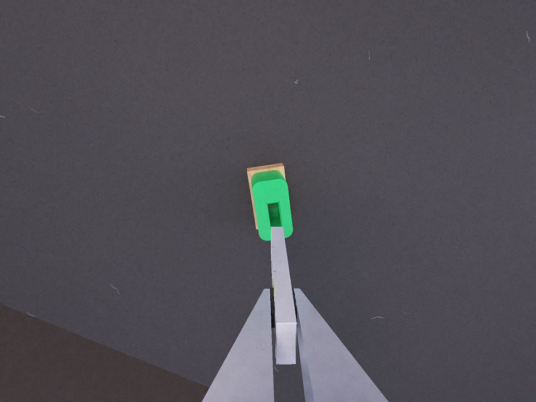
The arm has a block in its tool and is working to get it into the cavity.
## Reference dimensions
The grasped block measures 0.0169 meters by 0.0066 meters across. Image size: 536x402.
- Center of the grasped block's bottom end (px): [276, 240]
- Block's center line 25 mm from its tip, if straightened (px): [282, 261]
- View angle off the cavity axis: 21 degrees
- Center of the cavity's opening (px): [274, 216]
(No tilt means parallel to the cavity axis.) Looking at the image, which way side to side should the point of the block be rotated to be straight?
Left
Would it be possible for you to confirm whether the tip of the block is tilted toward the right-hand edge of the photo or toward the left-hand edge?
It is tilted toward the right-hand edge.
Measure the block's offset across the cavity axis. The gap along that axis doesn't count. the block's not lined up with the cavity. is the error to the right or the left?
to the left
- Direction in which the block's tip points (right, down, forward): [-0.02, -0.33, 0.94]
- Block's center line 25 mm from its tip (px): [278, 262]
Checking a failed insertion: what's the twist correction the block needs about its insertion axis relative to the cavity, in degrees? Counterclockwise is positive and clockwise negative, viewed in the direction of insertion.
7°
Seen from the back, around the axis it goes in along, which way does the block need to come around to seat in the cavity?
Counterclockwise
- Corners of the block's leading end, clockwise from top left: [270, 226], [282, 226], [282, 254], [270, 254]
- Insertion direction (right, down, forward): [-0.08, -0.31, 0.95]
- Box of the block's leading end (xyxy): [270, 226, 282, 254]
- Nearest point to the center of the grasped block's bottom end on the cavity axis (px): [281, 240]
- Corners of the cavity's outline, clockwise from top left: [267, 204], [278, 202], [281, 227], [270, 228]
